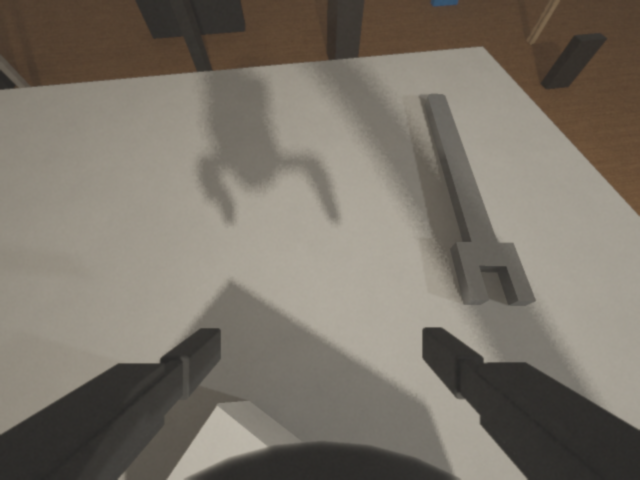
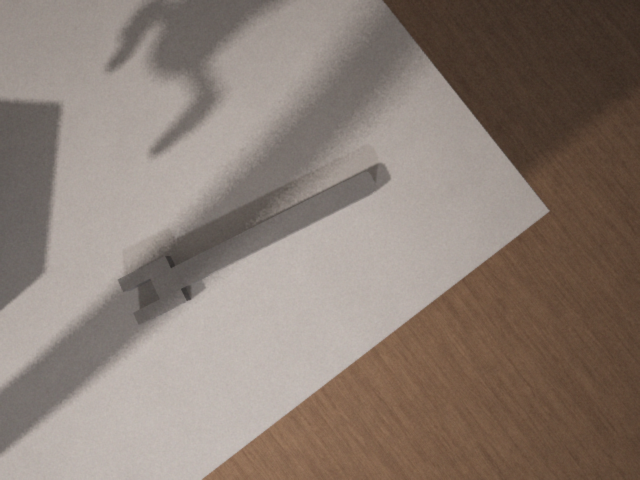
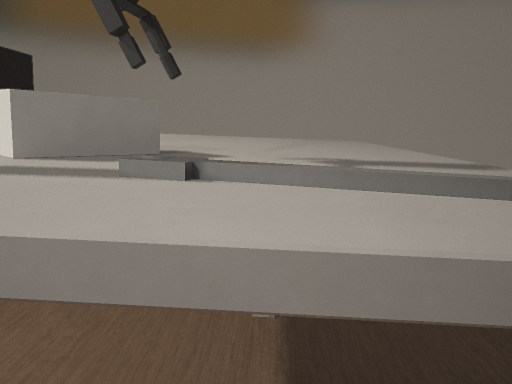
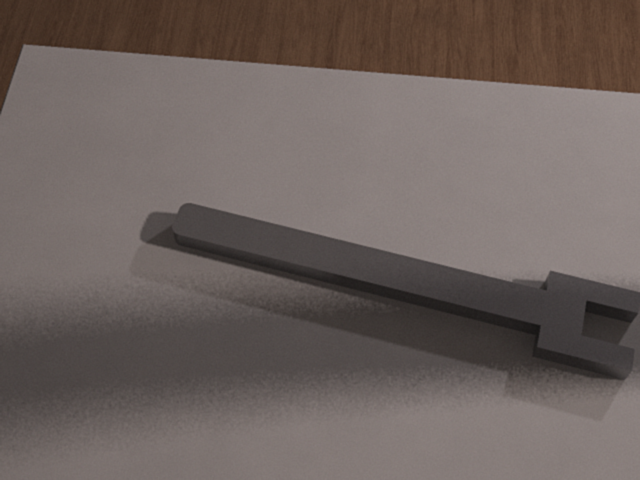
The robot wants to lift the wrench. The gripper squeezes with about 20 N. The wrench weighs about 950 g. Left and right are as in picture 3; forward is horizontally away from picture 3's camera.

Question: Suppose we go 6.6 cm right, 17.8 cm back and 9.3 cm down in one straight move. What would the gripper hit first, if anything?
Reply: Nothing
